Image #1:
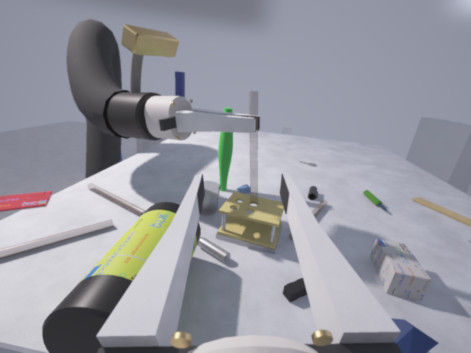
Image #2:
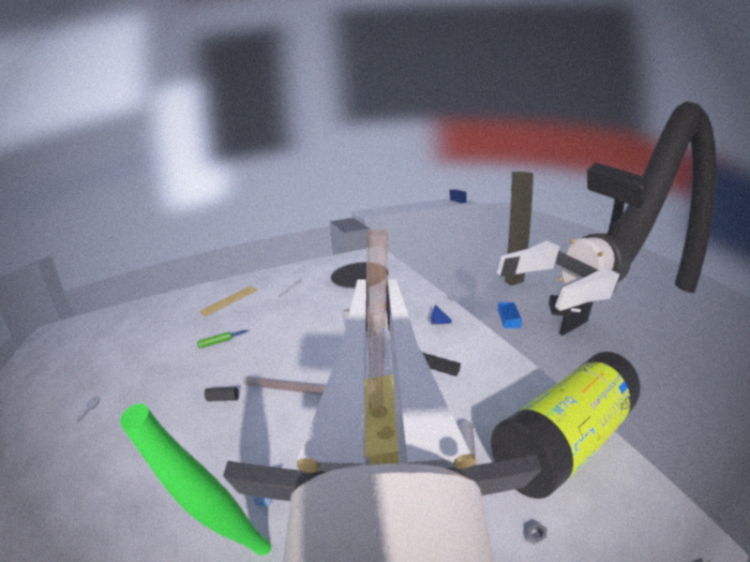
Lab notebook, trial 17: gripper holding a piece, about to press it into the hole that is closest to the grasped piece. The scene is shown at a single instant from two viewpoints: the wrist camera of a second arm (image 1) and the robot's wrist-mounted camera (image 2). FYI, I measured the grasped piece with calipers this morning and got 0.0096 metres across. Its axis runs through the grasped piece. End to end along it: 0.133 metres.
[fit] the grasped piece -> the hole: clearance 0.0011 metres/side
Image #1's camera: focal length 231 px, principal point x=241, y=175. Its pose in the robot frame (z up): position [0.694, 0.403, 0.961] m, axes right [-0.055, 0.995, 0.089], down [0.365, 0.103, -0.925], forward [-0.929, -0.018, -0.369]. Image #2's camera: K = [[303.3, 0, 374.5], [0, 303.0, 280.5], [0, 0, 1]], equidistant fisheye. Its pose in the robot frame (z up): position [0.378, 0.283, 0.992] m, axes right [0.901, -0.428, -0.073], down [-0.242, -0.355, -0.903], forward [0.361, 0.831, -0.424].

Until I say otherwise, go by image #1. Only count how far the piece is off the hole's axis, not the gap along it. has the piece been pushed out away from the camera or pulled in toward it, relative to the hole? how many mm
pushed out away from the camera, 2.9 mm
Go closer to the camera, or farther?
Closer.
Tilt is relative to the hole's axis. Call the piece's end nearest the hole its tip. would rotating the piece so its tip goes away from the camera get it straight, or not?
no
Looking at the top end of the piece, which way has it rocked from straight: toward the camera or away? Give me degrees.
Toward the camera, 2°
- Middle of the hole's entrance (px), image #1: x=253, y=203
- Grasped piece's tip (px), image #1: x=254, y=201
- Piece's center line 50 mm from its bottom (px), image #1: x=253, y=164
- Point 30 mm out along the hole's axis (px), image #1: x=256, y=182
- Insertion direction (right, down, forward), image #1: [-0.09, 0.93, 0.37]
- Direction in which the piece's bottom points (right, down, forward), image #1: [0.03, 0.92, 0.39]
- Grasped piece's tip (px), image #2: x=375, y=411
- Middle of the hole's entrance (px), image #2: x=379, y=411
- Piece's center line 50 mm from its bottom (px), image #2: x=376, y=363
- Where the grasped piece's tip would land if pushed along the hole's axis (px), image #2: x=376, y=413
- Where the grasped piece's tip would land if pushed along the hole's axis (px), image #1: x=253, y=202
